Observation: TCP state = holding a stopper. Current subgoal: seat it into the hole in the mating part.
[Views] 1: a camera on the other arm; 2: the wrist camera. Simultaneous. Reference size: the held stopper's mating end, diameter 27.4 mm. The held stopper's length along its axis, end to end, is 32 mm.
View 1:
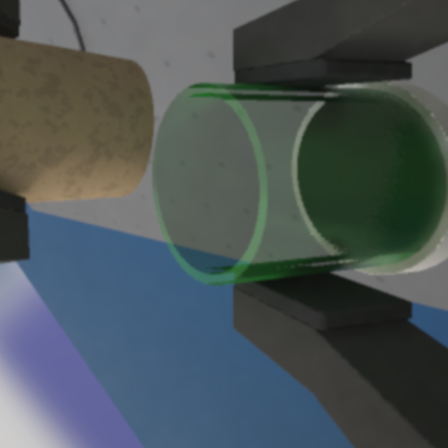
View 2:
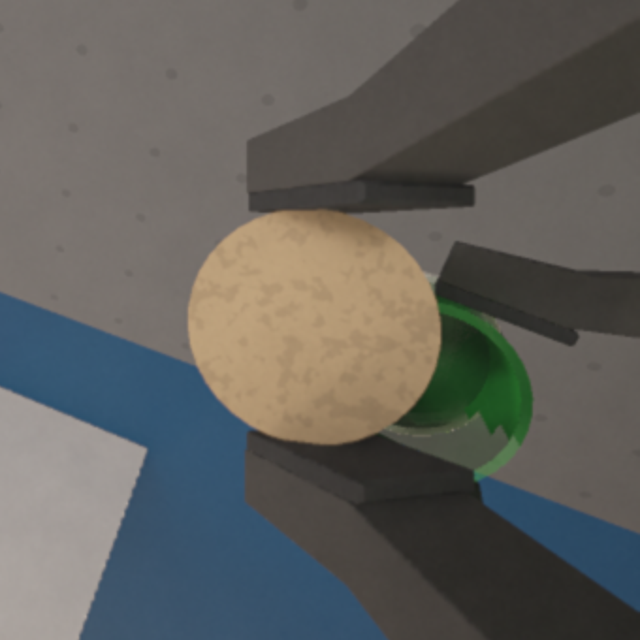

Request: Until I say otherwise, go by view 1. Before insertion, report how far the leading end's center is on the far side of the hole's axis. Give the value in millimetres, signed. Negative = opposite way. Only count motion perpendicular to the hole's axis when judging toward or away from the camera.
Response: 18
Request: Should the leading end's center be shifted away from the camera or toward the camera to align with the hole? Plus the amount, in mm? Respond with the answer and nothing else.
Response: 18 mm toward
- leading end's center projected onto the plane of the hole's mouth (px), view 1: (144, 127)
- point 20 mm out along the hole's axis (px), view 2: (426, 430)
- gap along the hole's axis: 5 mm
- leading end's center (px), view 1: (122, 127)
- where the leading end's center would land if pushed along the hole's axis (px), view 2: (323, 302)
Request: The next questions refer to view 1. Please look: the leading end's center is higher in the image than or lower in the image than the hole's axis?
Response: higher
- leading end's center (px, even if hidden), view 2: (322, 305)
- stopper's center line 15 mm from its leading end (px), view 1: (43, 123)
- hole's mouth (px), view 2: (418, 394)
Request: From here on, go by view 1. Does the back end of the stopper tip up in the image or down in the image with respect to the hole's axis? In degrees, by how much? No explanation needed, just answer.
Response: 3° up
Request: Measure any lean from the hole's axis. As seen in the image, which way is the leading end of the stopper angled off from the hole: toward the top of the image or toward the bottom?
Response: bottom
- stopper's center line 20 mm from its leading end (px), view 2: (312, 317)
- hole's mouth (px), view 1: (200, 182)
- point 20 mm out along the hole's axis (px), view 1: (79, 187)
